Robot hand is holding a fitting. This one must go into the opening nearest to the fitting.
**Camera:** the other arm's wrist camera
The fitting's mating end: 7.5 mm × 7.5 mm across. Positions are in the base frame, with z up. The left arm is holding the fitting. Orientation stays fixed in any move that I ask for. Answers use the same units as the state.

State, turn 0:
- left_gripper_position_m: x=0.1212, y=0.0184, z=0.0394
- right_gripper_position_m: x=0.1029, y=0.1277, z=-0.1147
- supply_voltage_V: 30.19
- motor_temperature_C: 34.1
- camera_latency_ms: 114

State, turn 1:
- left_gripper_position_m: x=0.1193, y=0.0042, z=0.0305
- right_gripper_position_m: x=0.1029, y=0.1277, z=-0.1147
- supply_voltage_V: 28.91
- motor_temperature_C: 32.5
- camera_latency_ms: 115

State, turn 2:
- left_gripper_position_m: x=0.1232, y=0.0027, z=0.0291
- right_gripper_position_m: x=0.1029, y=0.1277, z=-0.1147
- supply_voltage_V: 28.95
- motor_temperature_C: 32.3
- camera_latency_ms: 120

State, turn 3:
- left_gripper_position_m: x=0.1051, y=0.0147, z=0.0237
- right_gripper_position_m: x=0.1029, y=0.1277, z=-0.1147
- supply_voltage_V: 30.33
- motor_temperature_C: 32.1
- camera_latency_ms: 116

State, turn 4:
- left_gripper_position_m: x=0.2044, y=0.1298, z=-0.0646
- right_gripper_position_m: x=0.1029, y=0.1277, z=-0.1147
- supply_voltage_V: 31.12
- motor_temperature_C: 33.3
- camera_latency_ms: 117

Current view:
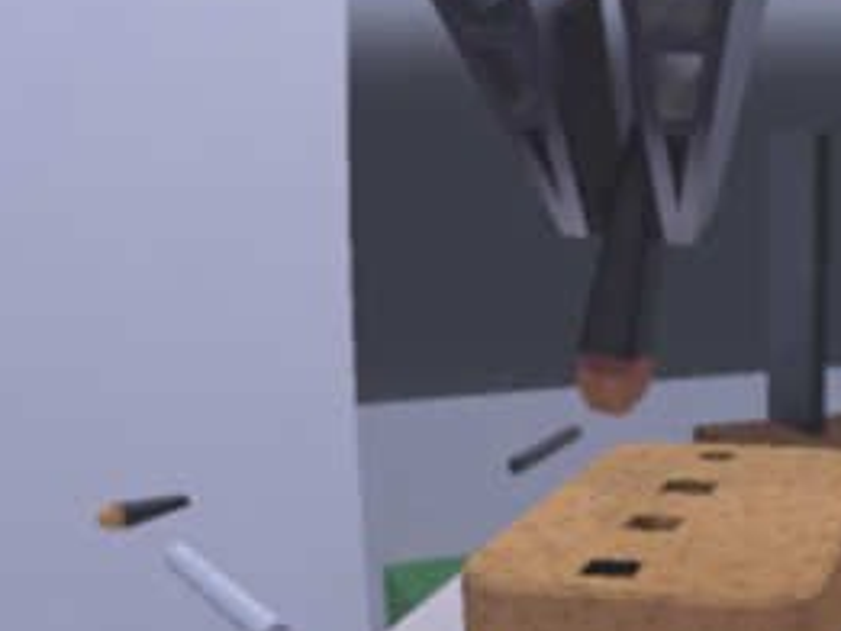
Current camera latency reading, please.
117 ms

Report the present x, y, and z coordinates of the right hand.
x=0.1029, y=0.1277, z=-0.1147

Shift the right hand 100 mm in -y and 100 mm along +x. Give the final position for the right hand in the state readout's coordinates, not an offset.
x=0.2029, y=0.0277, z=-0.1147
